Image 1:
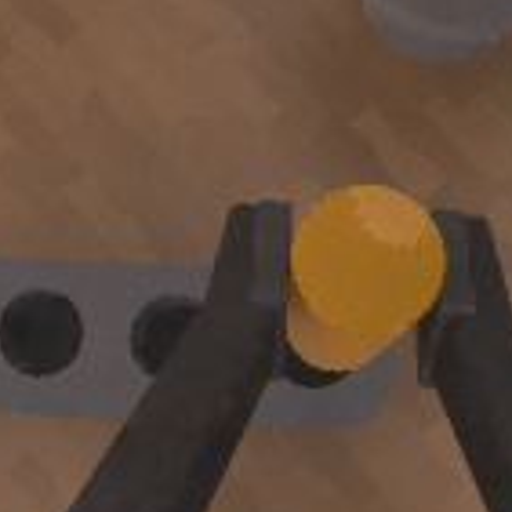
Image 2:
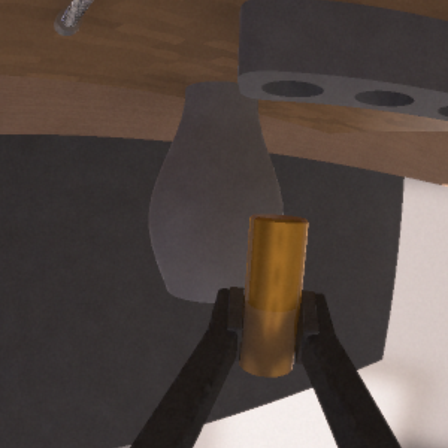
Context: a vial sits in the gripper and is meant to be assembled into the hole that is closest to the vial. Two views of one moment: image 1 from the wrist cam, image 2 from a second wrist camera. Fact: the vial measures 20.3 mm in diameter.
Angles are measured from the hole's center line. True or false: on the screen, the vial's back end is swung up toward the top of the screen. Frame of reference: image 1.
True
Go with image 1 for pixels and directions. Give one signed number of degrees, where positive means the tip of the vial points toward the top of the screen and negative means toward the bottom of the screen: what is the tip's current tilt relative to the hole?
-2
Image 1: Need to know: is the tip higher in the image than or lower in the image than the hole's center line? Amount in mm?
higher, 0.5 mm
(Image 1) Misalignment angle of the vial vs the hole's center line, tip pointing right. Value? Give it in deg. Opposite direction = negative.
-1
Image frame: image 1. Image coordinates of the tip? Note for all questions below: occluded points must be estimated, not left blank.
(337, 318)
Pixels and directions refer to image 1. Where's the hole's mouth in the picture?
(314, 342)
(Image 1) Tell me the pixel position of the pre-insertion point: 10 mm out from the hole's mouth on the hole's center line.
(316, 338)
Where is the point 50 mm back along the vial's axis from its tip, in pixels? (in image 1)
(364, 266)
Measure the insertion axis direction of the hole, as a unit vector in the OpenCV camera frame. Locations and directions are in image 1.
[0.03, 0.28, 0.96]
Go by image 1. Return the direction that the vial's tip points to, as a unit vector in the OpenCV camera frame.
[0.02, 0.31, 0.95]
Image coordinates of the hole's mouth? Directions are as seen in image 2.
(292, 89)
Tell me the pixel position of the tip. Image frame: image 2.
(279, 216)
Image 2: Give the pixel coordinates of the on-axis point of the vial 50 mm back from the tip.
(267, 351)
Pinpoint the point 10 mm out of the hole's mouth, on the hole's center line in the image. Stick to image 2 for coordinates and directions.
(291, 117)
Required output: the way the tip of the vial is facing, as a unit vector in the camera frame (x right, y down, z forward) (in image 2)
[0.05, -0.97, -0.22]
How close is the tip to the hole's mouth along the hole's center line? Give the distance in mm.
44.6 mm
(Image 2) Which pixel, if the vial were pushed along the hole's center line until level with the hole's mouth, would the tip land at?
(284, 89)
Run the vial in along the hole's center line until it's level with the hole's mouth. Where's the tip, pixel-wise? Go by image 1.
(325, 340)
